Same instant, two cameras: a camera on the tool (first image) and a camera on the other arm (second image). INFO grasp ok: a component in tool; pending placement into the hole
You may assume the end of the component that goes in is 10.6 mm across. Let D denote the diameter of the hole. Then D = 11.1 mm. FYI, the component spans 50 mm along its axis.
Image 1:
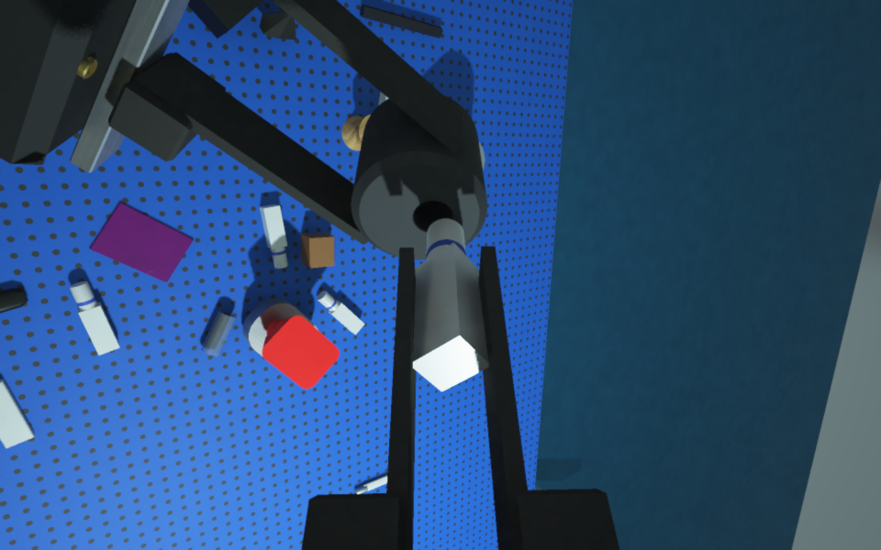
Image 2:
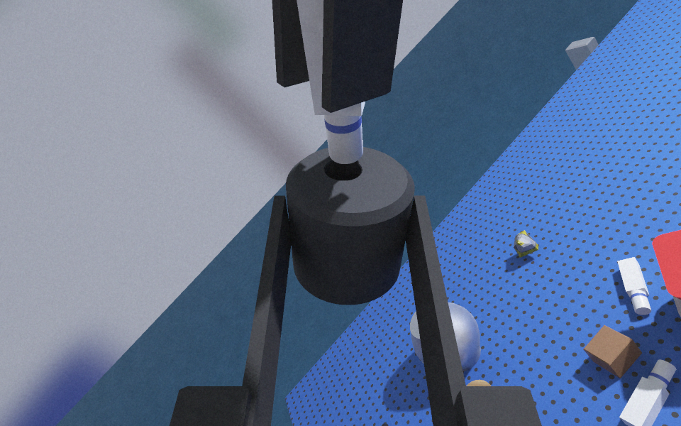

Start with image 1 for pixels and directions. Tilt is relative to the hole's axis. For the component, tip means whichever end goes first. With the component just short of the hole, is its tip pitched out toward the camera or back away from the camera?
Back away from the camera
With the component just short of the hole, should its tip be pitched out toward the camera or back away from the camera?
Out toward the camera
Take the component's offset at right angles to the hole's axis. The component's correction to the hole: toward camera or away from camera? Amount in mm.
Toward camera, 4.3 mm.
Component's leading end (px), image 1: (445, 233)
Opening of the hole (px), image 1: (433, 217)
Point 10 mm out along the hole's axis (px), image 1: (433, 240)
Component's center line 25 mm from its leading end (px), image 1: (447, 288)
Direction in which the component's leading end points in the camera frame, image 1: [-0.01, -0.60, 0.80]
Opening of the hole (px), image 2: (343, 169)
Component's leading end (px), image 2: (346, 153)
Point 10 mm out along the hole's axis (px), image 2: (343, 140)
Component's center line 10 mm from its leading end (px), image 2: (343, 126)
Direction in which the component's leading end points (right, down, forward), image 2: [0.09, 0.68, 0.73]
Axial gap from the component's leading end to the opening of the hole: 2.2 mm
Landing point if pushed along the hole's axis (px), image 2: (346, 159)
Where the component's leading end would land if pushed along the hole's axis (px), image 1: (445, 228)
